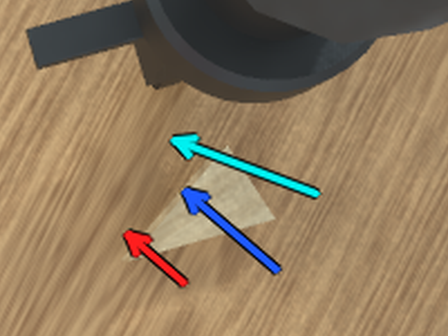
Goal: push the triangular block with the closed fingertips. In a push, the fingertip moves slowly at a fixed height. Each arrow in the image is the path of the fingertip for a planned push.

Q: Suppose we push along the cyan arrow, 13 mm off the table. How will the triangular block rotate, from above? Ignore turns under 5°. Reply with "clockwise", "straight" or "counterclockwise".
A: counterclockwise

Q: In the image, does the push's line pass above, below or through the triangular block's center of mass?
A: Above it

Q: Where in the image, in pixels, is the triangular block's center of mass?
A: (203, 209)

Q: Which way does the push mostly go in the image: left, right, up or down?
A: left

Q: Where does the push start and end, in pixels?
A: From (316, 193) to (175, 140)
